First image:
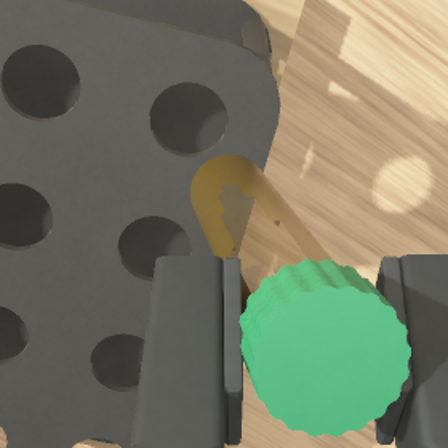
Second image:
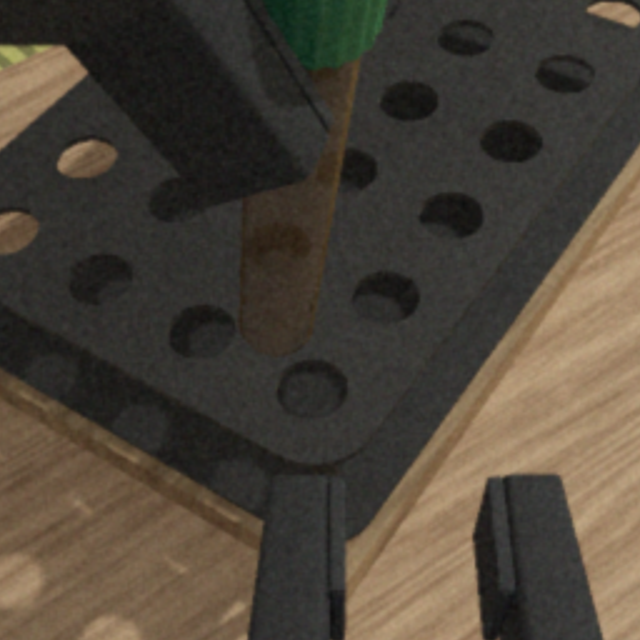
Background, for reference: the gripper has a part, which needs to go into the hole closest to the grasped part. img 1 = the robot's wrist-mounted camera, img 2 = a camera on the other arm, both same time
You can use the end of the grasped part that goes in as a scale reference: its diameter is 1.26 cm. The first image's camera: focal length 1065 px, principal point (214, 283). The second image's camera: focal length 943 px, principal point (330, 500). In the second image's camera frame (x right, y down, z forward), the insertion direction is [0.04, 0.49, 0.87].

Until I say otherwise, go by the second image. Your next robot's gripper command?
Swing the part's rear end 7 deg to the left and 11 deg away from the viewer, pivoting on its tip. Shift the part 5.2 mm to the right and 5.2 mm away from the viewer. Then guide it straight in.
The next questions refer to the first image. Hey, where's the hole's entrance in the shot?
(188, 120)
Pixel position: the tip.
(228, 191)
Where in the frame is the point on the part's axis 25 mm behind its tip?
(251, 230)
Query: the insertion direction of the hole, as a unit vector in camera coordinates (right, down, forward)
[0.00, -0.48, 0.87]
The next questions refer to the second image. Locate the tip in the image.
(275, 325)
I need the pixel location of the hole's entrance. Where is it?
(311, 388)
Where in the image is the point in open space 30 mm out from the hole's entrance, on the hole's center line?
(301, 284)
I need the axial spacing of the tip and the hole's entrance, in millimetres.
26.4 mm
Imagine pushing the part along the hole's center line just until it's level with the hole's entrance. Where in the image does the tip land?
(288, 413)
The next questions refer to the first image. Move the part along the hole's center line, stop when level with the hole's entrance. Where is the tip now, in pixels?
(226, 132)
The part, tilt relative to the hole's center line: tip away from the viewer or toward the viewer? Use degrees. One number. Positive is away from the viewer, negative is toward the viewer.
+11
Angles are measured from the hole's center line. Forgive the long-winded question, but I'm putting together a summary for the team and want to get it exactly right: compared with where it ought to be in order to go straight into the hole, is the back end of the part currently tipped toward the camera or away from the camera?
Toward
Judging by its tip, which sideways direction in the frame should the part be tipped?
Right
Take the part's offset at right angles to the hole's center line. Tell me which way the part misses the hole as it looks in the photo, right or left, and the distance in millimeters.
Right, 7.0 millimeters
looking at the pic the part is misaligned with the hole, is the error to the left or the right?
to the right
